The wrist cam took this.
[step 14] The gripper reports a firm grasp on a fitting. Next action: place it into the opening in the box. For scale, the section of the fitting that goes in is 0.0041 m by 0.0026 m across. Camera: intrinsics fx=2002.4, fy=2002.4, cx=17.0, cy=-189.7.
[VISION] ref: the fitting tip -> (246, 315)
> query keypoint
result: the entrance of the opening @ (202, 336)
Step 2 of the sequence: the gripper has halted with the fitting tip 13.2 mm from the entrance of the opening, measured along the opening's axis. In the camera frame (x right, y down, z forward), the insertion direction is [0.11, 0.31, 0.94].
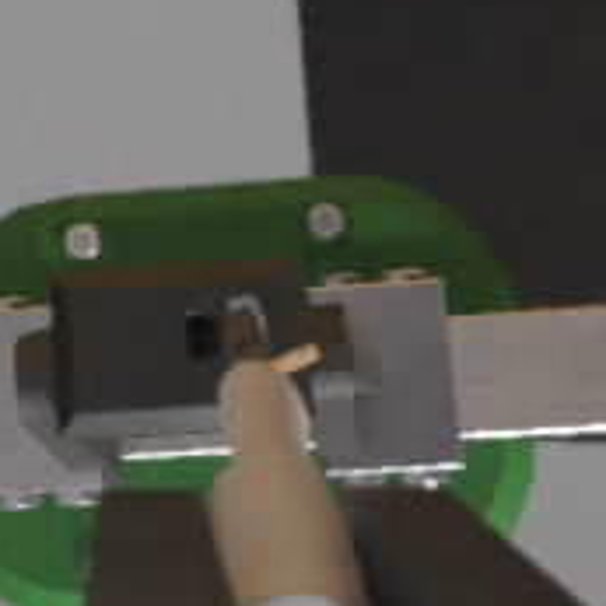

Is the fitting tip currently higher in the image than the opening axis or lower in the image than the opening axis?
Higher

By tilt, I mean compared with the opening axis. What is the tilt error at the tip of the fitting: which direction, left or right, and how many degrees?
Left, 2°

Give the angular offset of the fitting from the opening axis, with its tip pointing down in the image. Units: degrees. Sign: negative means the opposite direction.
-20

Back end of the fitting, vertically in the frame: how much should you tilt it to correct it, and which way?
20°, up

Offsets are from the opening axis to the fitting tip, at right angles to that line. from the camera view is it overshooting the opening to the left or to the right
to the right

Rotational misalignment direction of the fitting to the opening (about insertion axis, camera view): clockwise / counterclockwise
counterclockwise

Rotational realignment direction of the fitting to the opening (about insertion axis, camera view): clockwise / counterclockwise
clockwise

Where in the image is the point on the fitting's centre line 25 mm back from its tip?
(260, 400)

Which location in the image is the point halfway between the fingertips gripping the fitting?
(270, 524)

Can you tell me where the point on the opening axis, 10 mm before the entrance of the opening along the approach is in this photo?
(200, 330)

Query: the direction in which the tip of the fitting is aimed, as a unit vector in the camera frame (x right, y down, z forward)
[0.07, -0.02, 1.00]

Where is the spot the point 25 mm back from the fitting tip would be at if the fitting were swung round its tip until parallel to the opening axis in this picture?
(247, 292)

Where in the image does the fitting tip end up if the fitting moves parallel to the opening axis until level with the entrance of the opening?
(246, 325)
